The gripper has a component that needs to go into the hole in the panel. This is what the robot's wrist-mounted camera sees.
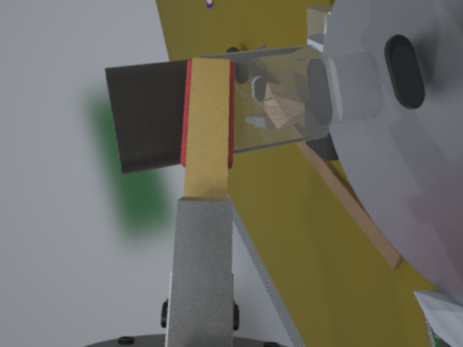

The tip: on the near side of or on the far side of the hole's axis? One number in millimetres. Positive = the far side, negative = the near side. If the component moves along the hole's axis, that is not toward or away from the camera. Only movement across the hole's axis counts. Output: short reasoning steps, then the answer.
Tip at (369, 84), hole at (403, 72)
Gap along the axis ≈ 12.3 mm
Pushed straight in, it lands at (396, 76)
Its miss has a component of 7.7 px to the far side
Scale that way ≈ 1.91 px/mm
Offset = 7.7 / 1.91 = 4.0 mm
=> 4.0
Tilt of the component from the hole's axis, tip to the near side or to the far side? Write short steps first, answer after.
If it were straight, the component would be seen about 55° from end-on
It's seen about 48° from end-on
Its rear end leans 55 - 48 = 7° to the near side, so its tip points to the far side
=> Far side
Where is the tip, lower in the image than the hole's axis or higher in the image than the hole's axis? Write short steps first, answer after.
Tip at (369, 84), hole at (403, 72)
Gap along the axis ≈ 12.3 mm
Pushed straight in, it lands at (396, 76)
Its miss has a component of 2.2 px toward the bottom of the picture
Scale that way ≈ 2.62 px/mm
Offset = 2.2 / 2.62 = 0.8 mm
=> Lower
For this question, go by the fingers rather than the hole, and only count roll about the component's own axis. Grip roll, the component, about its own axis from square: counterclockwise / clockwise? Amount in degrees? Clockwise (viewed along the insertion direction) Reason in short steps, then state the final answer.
Across its tip, its midline runs from (363, 54) to (374, 115)
Square in the fingers, that would run from (356, 58) to (381, 112)
So it's rolled about 20° clockwise
=> Clockwise, 20 deg
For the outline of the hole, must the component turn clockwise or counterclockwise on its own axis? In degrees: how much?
0 deg
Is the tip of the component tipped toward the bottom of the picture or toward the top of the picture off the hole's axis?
Down
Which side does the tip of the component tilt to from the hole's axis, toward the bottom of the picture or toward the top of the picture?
Down
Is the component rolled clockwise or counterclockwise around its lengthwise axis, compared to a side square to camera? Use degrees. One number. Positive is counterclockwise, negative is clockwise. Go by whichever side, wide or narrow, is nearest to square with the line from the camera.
4
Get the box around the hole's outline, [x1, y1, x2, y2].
[384, 34, 424, 109]
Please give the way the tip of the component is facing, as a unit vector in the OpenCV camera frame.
[0.95, -0.16, 0.28]
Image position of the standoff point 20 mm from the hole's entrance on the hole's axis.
(356, 86)
